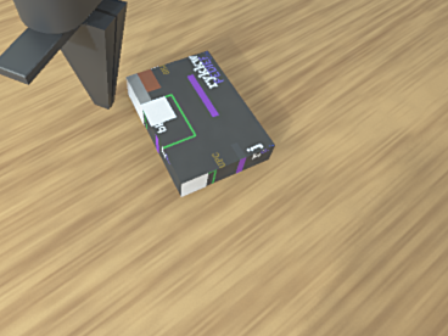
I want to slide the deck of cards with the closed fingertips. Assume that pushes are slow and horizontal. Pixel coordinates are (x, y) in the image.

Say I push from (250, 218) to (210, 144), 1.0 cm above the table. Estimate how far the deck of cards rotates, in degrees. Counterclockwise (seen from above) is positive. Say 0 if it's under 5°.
0
